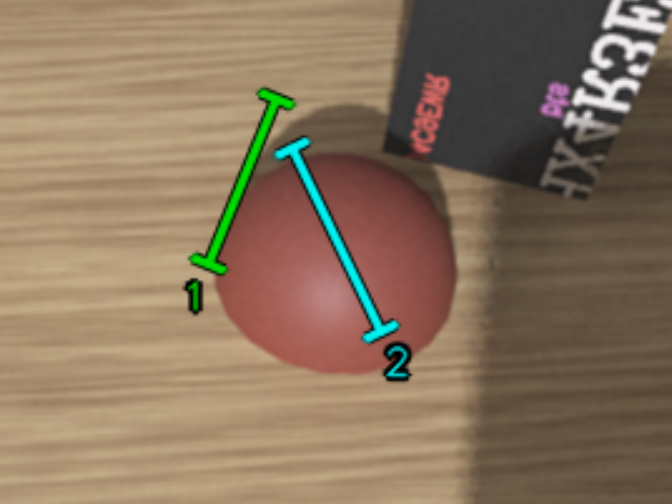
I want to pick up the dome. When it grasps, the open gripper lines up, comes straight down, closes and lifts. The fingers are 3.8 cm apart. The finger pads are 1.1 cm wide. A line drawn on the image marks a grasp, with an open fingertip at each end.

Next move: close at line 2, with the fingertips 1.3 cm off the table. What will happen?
It slips out of the fingers as they lift.
